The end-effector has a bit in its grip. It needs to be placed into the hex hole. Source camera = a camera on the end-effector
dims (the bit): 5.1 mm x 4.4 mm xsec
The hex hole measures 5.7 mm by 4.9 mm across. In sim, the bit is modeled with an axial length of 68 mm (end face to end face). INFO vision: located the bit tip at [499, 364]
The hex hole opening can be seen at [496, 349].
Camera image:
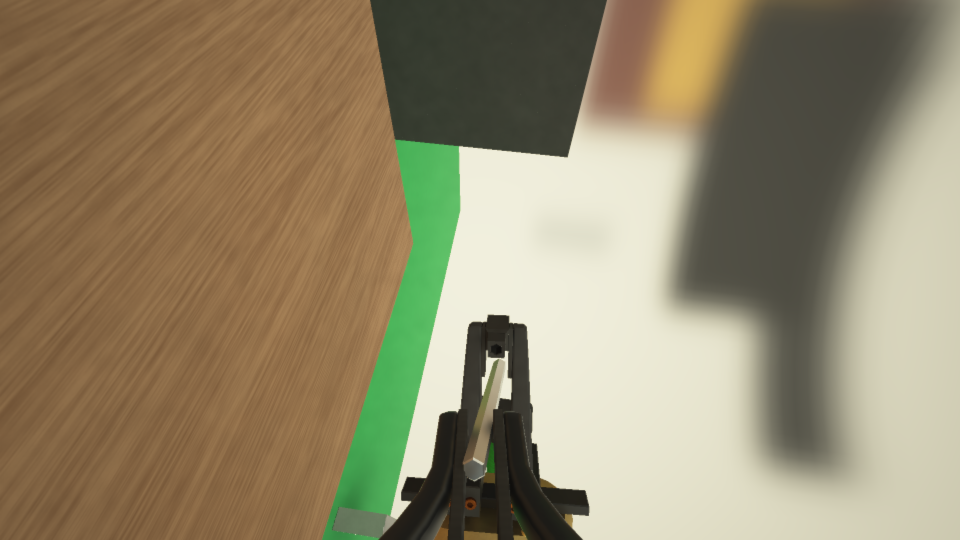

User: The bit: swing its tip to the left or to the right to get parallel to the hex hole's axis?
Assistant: Left
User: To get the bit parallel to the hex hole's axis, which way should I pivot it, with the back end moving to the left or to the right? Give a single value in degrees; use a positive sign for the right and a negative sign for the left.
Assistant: +3
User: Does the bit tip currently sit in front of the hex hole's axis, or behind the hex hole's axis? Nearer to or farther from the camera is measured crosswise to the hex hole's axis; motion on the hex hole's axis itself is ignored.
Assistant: In front
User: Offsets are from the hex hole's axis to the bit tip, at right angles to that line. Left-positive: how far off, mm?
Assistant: -2.0 mm
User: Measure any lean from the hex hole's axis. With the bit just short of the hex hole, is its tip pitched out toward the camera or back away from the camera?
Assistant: Back away from the camera
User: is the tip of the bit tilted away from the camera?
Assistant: yes
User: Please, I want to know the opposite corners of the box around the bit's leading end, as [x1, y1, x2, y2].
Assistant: [493, 358, 505, 370]
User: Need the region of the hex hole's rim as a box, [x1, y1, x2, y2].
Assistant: [490, 344, 501, 354]
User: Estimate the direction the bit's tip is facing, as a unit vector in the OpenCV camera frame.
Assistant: [0.13, -0.07, 0.99]
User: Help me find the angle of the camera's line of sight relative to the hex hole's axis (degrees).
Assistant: 33
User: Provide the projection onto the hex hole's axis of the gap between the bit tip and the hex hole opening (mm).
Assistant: 29.0
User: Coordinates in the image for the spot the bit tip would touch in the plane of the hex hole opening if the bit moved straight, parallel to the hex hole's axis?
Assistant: [502, 326]
